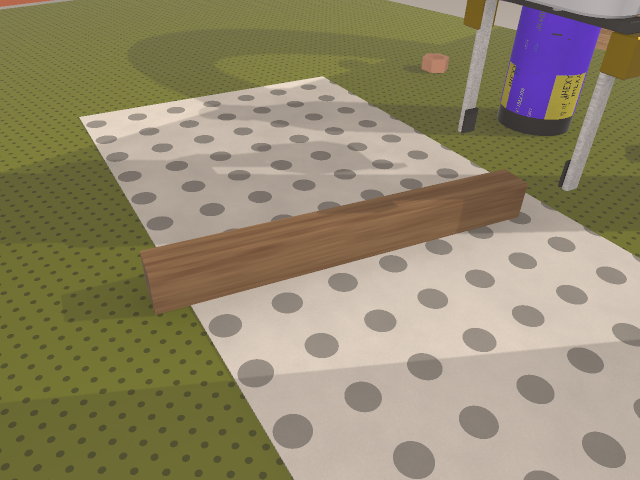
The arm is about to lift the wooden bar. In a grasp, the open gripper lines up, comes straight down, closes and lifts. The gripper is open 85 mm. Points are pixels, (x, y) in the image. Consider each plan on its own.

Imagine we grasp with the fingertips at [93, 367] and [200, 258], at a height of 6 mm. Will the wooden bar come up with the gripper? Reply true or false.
false

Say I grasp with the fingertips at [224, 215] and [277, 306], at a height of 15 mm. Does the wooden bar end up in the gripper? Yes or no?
Yes

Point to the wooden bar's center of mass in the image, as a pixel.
[354, 231]

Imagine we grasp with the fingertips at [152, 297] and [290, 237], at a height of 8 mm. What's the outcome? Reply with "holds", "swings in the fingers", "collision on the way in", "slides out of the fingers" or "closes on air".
collision on the way in

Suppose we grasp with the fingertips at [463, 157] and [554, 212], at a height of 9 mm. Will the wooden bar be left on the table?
Yes.

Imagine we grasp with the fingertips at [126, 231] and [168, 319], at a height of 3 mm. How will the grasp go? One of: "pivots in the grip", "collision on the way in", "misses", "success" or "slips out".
success

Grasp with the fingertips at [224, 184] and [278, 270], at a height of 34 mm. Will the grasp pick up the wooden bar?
No.

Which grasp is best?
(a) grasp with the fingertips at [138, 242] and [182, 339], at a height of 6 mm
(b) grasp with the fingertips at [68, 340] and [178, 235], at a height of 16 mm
(a)
